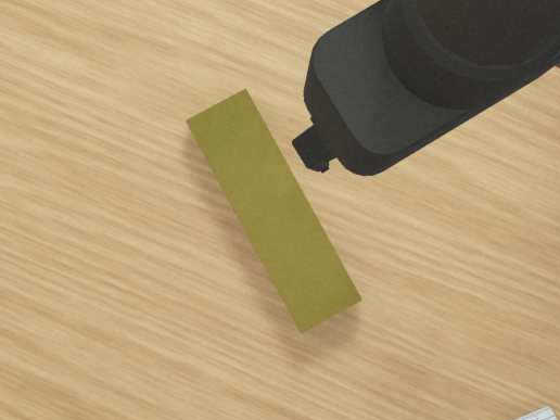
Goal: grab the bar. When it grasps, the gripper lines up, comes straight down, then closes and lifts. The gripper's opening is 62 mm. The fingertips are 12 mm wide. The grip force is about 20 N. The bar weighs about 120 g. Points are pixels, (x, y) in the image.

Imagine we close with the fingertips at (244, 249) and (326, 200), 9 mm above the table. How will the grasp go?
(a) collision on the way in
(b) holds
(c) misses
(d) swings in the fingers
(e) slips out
b
